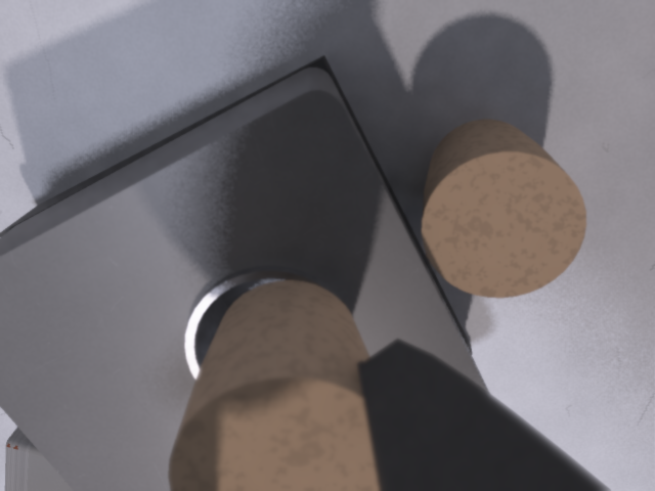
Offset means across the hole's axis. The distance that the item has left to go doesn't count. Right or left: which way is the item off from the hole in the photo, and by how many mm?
Right, 3.3 mm

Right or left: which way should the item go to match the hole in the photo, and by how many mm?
Left, 3.3 mm

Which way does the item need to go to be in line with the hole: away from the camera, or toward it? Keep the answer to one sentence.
It needs to go away from the camera.

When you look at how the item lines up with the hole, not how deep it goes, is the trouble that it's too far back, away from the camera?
No
